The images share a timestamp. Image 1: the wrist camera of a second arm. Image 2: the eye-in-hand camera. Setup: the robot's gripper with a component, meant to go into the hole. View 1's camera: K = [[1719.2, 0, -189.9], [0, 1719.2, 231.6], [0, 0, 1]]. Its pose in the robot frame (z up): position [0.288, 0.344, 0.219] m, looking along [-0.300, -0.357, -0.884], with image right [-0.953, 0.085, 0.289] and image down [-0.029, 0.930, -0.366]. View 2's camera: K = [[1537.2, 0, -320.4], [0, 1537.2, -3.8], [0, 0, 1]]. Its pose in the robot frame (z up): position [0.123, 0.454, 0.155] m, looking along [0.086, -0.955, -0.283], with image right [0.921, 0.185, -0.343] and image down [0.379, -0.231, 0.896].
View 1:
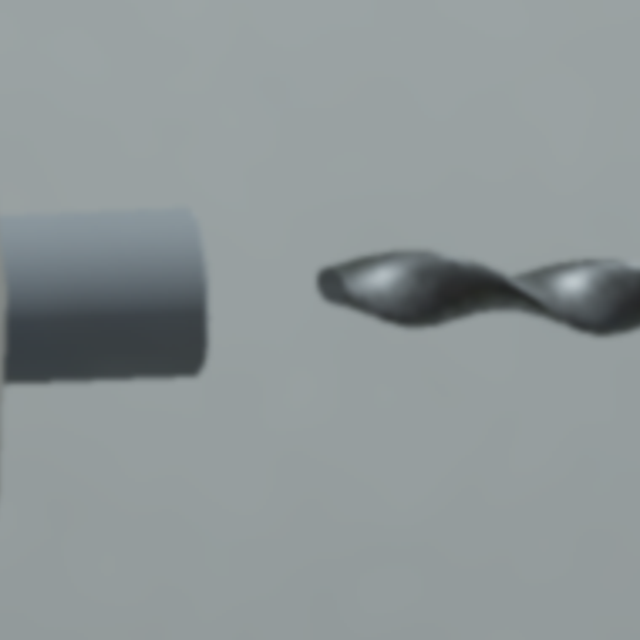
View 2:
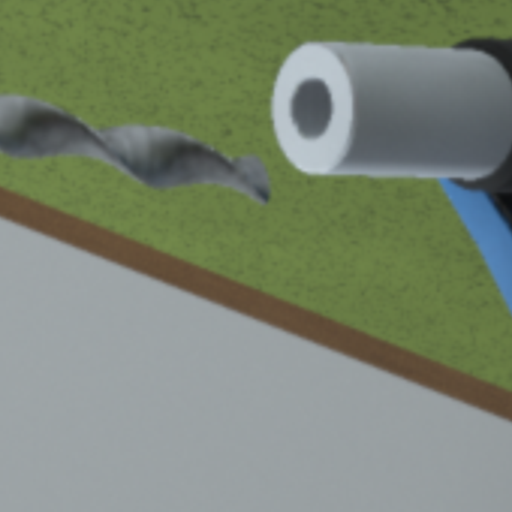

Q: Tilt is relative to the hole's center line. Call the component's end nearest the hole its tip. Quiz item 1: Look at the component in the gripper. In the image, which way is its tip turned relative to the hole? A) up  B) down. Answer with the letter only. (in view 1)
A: A

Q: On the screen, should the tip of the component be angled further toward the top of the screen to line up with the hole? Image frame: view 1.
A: No

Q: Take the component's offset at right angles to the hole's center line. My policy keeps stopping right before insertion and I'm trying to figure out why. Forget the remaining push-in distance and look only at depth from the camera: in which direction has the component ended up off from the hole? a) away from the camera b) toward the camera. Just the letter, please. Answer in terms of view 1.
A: b

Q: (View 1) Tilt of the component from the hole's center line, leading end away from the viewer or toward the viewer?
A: Toward

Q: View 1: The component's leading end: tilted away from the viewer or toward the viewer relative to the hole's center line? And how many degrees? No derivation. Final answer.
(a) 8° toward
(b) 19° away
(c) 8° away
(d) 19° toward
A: a

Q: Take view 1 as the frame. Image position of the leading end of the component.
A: (330, 285)

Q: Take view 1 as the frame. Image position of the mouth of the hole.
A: (194, 291)

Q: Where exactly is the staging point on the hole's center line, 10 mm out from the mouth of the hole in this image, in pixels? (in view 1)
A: (308, 287)

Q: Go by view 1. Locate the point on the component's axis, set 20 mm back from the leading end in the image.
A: (560, 296)

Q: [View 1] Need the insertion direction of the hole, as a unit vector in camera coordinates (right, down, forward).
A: [-1.00, 0.04, 0.05]

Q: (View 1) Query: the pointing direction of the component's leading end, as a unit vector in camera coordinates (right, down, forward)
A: [-1.00, -0.05, -0.09]

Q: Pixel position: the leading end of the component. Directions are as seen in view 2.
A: (259, 179)

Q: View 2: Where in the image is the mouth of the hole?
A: (311, 107)

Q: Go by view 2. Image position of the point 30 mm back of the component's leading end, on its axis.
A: (13, 125)

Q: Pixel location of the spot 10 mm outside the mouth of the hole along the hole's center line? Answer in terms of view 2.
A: (233, 103)

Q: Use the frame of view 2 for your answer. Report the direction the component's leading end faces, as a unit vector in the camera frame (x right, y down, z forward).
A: [0.95, 0.22, 0.23]

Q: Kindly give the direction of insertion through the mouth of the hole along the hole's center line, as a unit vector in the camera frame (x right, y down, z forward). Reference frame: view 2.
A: [0.97, 0.05, 0.24]

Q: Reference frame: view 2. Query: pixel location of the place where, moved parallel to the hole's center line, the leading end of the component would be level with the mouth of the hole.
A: (335, 182)

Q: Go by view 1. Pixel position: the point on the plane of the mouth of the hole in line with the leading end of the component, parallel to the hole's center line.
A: (213, 290)
